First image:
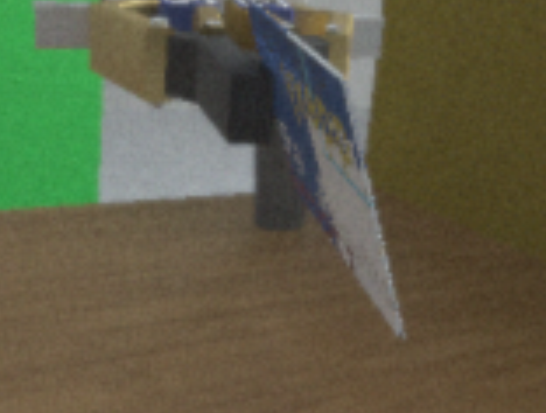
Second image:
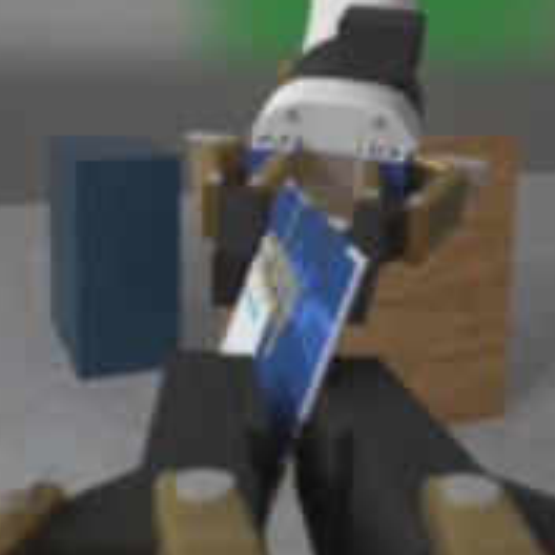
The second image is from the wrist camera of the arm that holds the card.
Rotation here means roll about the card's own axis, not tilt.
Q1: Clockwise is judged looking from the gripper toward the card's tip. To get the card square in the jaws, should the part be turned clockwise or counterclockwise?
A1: Counterclockwise
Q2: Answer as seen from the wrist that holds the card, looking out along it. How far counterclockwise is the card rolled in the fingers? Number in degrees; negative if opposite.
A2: -18.3
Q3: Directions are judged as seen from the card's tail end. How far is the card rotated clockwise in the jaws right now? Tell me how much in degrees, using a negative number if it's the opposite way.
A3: 18.3
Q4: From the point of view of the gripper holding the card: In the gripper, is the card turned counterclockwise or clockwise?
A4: Clockwise
